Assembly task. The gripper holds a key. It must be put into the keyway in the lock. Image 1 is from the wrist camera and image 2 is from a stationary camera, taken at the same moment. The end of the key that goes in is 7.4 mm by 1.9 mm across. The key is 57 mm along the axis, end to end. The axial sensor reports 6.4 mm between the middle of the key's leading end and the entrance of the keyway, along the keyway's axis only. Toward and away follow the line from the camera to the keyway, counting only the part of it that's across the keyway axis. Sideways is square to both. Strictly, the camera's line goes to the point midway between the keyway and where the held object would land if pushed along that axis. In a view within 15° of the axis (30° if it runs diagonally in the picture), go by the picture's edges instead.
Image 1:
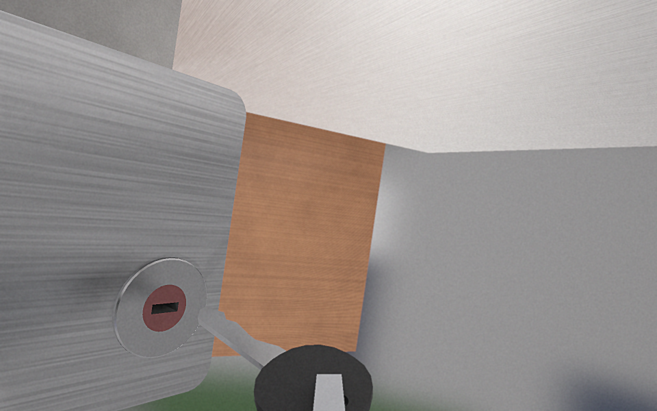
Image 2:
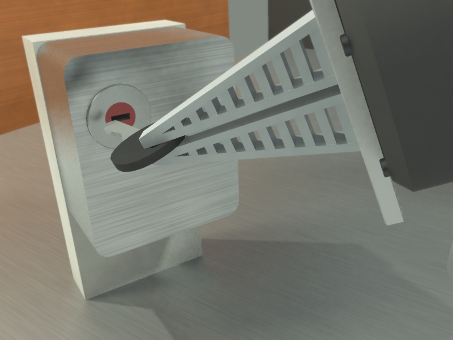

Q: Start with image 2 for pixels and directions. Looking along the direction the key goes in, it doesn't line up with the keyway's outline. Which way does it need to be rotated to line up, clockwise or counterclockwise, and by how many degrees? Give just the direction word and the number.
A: clockwise 20.9

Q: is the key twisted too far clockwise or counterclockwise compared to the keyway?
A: counterclockwise

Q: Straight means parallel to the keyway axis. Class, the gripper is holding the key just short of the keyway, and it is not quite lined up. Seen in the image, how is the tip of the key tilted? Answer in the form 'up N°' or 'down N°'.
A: down 7.4°
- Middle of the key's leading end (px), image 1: (203, 310)
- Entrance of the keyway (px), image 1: (165, 308)
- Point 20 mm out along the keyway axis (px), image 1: (206, 328)
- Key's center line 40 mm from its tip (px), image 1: (300, 378)
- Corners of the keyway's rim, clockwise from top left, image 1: (152, 304), (178, 302), (177, 311), (150, 314)
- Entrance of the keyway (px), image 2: (120, 117)
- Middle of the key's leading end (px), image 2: (106, 126)
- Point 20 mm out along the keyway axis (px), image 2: (138, 130)
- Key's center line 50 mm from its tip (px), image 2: (155, 146)
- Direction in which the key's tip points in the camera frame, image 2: [-0.52, -0.21, 0.83]
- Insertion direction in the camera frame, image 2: [-0.53, -0.33, 0.78]
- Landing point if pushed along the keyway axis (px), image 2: (101, 122)
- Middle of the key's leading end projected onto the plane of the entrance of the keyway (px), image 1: (190, 304)
